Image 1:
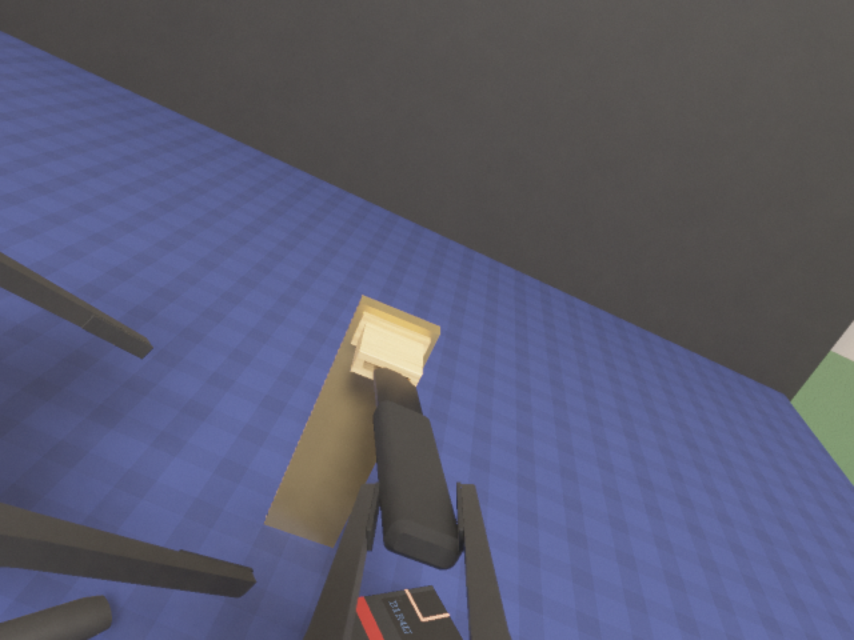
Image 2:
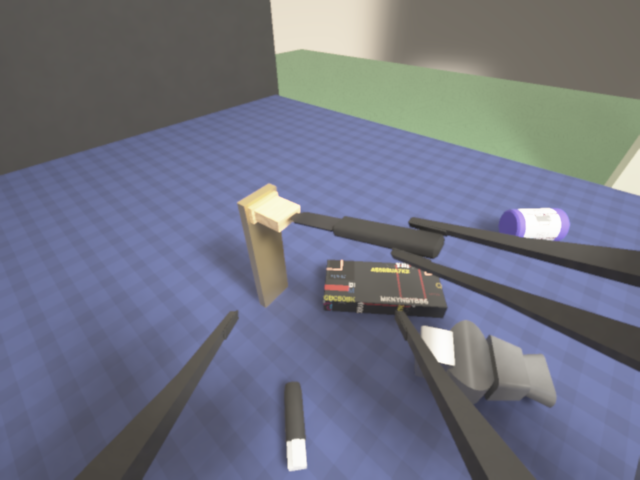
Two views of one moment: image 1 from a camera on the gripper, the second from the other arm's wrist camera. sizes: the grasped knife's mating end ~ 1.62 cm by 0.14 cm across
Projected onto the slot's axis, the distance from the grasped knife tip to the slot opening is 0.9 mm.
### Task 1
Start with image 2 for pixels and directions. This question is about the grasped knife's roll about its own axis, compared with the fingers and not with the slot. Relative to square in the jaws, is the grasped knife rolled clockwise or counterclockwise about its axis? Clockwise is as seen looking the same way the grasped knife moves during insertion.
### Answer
Clockwise

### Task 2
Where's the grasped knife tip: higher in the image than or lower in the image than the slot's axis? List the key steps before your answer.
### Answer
Leading end at (292, 215), slot at (289, 218)
Gap along the axis ≈ 0.9 mm
Pushed straight in, it lands at (291, 215)
Its miss has a component of 4.0 px up in the image
Scale that way ≈ 1.36 px/mm
Offset = 4.0 / 1.36 = 2.9 mm
Answer: Higher

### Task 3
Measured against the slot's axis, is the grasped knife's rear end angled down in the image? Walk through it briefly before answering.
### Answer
Leading end at (292, 215)
50 mm back along its center line: (352, 228)
If it were straight, that would be at (350, 241)
The difference has a component of 12.9 px up in the image
At about 1.54 px/mm, that's 12.9 / 1.54 = 8.4 mm
Its rear end leans asin(8.4 / 50) = 10° that way, so its leading end points down in the image
Answer: No

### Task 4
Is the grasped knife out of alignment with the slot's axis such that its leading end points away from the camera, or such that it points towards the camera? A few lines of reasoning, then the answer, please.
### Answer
Leading end at (292, 215)
50 mm back along its center line: (352, 228)
If it were straight, that would be at (350, 241)
The difference has a component of 2.2 px towards the camera
At about 0.57 px/mm, that's 2.2 / 0.57 = 3.9 mm
Its rear end leans asin(3.9 / 50) = 4° that way, so its leading end points away from the camera
Answer: Away

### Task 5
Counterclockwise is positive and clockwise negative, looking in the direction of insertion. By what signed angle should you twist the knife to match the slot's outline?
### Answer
+4°

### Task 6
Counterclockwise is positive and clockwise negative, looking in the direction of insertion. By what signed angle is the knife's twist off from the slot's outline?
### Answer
-4°
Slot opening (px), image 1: (386, 373)
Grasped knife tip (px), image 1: (393, 371)
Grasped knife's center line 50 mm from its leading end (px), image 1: (404, 434)
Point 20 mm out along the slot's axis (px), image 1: (381, 402)
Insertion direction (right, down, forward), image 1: [0.02, -0.42, 0.91]
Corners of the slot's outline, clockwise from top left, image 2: (281, 223), (297, 211), (297, 214), (281, 226)
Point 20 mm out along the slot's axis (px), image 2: (311, 228)
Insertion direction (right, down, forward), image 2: [-0.81, -0.38, 0.45]
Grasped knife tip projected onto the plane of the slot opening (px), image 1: (393, 370)
